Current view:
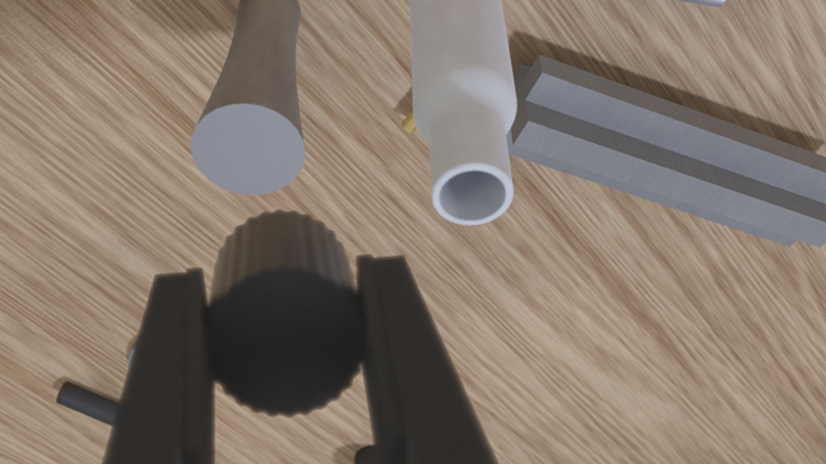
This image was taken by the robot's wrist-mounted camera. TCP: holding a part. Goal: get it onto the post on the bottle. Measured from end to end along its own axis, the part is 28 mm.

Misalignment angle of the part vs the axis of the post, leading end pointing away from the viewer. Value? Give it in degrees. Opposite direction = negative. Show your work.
If it were straight, the part would be seen about 45° from end-on
It's seen about 19° from end-on
Its back end leans 45 - 19 = 26° toward the viewer, so its leading end points away from the viewer
=> 26
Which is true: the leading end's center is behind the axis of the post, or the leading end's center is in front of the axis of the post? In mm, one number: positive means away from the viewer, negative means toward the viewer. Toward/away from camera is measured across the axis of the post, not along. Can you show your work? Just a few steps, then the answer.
Leading end at [282, 275], post at [472, 196]
Gap along the axis ≈ 38.8 mm
Pushed straight on, it lands at [297, 127]
Its miss has a component of 70.2 px toward the viewer
Scale that way ≈ 4.12 px/mm
Offset = 70.2 / 4.12 = 17.0 mm
=> -17.0
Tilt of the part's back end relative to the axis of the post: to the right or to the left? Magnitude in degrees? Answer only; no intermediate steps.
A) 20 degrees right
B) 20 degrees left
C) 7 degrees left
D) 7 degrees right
D
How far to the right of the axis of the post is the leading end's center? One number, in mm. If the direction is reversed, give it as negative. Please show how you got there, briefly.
Leading end at [282, 275], post at [472, 196]
Gap along the axis ≈ 38.8 mm
Pushed straight on, it lands at [297, 127]
Its miss has a component of 174.8 px to the left
Scale that way ≈ 5.26 px/mm
Offset = 174.8 / 5.26 = 33.2 mm
=> -33.2
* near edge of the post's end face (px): [475, 164]
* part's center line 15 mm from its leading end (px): [283, 308]
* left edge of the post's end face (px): [431, 196]
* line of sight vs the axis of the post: 41 degrees
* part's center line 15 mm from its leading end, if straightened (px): [275, 347]
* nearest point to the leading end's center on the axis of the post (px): [486, 346]
